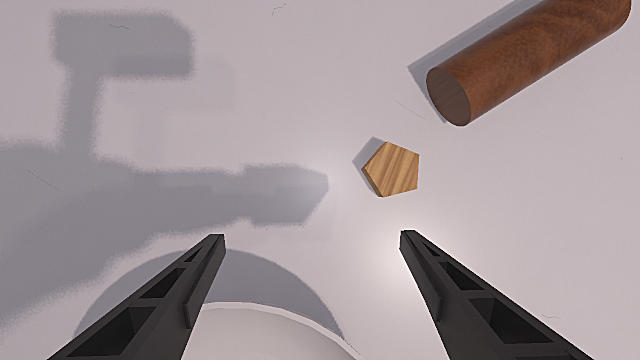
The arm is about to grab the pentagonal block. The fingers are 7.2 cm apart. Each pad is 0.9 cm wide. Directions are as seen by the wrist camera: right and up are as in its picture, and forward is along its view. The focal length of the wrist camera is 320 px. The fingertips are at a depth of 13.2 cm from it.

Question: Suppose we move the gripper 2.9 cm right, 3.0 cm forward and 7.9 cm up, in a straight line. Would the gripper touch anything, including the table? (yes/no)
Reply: no
